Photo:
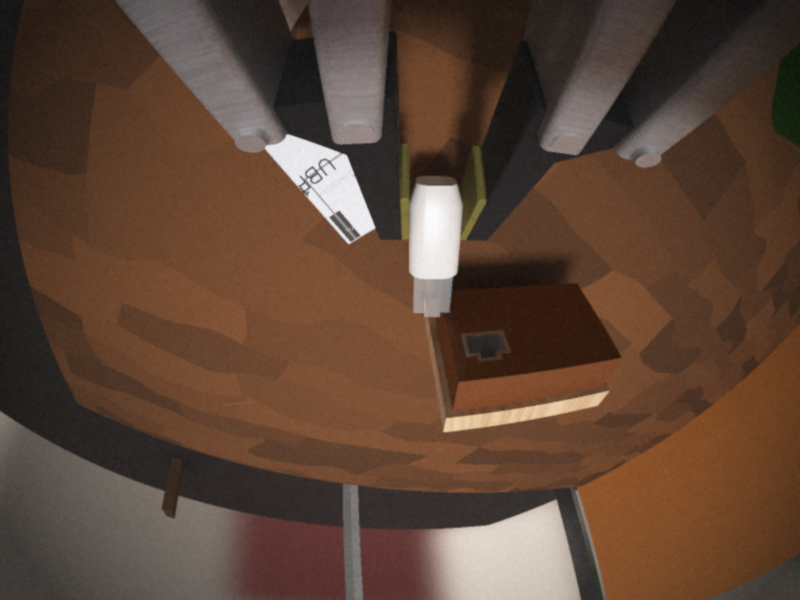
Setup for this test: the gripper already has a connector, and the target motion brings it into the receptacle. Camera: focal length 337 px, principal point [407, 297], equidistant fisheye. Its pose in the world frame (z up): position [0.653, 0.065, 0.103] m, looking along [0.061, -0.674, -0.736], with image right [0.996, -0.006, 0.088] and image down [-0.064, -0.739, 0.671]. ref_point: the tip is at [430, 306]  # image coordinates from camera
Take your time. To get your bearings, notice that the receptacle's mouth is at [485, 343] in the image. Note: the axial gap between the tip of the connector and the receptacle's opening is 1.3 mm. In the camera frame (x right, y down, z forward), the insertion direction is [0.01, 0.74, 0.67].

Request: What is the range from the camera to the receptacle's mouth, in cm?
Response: 10.5 cm
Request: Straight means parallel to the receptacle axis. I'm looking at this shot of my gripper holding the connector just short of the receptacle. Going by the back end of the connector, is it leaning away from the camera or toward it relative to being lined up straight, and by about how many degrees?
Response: Away from the camera, 5°
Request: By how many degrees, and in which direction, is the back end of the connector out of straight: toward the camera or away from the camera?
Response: 5°, away from the camera
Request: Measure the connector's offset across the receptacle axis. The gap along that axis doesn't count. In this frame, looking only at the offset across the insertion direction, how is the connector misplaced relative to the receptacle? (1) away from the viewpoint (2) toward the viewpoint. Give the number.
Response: 1
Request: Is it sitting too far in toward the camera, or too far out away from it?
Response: Too far out away from it
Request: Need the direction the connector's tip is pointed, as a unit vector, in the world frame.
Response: [-0.01, -1.00, 0.09]
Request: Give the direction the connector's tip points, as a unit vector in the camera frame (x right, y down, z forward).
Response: [0.00, 0.80, 0.60]
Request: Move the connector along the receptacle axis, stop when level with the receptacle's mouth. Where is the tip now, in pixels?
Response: [430, 309]
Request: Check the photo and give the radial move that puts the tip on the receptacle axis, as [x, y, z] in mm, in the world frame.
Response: [14.9, 0.0, 16.3]
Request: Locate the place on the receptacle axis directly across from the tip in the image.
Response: [486, 340]
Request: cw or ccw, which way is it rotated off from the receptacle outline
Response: cw
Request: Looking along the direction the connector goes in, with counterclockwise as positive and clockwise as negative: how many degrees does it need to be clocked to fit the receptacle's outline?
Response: 5°
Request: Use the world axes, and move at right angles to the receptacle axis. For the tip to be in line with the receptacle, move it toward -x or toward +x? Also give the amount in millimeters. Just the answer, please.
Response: 14.9 mm +x
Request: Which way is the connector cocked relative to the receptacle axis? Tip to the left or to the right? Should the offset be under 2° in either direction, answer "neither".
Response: neither
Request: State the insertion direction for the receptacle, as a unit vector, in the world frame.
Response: [0.00, -1.00, 0.00]
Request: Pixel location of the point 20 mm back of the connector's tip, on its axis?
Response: [433, 254]
